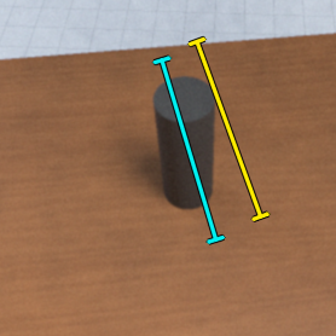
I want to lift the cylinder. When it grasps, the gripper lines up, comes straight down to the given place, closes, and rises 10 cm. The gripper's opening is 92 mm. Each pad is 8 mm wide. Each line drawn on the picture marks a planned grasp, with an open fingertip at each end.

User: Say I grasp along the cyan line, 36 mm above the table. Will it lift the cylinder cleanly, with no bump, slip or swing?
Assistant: Yes.
